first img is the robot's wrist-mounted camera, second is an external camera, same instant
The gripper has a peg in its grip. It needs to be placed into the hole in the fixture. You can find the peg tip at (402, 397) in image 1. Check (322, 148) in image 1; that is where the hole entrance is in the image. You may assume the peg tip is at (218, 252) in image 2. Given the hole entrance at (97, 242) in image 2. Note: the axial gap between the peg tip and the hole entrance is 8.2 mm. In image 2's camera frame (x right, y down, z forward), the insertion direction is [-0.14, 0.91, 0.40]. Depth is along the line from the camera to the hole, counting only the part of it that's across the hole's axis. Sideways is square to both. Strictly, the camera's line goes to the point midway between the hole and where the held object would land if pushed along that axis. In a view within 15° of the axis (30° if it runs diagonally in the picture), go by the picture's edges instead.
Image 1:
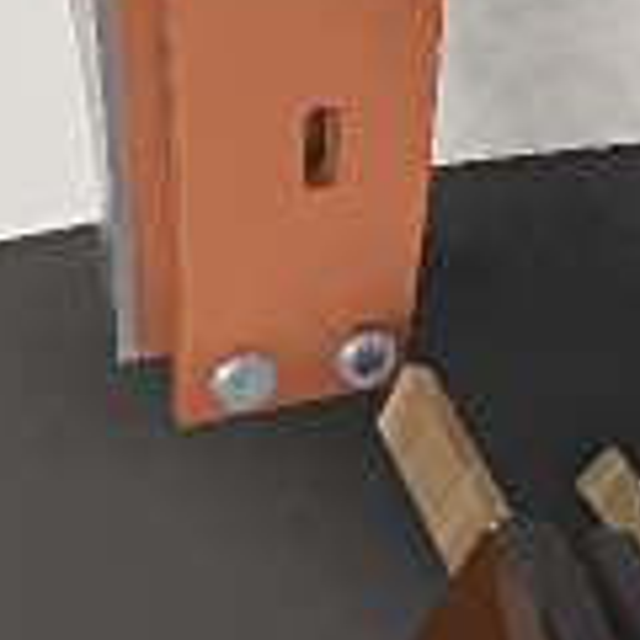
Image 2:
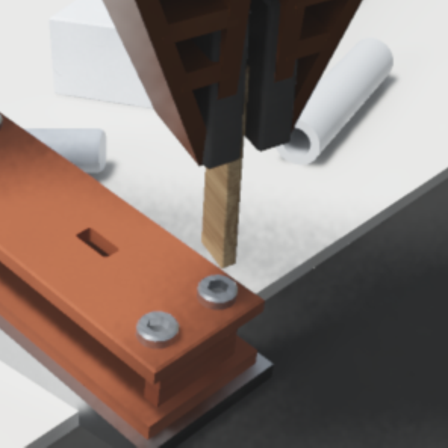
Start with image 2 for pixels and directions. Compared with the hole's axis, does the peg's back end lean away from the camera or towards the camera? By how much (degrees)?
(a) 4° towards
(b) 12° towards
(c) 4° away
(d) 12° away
a
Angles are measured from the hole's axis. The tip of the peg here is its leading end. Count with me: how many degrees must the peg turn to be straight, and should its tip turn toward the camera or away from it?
4 degrees, toward the camera.
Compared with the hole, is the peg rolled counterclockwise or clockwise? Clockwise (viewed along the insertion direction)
clockwise
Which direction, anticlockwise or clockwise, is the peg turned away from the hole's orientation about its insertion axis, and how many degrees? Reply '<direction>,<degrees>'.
clockwise,16
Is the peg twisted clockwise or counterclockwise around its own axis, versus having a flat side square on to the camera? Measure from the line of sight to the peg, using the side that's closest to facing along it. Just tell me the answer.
counterclockwise
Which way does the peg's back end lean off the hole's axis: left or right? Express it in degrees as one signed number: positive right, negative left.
-3
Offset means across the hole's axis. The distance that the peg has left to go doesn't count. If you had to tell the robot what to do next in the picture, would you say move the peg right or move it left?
I'd say move it left.
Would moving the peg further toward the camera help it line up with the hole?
No
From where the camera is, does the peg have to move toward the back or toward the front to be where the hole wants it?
back
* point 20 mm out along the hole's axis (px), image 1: (445, 285)
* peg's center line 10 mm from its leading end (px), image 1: (445, 475)
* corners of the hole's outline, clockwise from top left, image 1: (305, 109), (341, 104), (337, 186), (302, 191)
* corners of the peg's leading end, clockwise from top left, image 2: (200, 241), (215, 235), (236, 263), (221, 269)
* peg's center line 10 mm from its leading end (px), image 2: (221, 203)
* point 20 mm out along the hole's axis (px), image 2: (105, 142)
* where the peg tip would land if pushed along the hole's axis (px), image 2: (213, 293)
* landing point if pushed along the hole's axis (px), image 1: (363, 341)
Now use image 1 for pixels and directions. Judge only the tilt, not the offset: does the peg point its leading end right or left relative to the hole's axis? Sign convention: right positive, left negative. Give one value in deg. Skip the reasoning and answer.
4
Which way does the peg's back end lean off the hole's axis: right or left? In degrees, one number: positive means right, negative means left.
-4
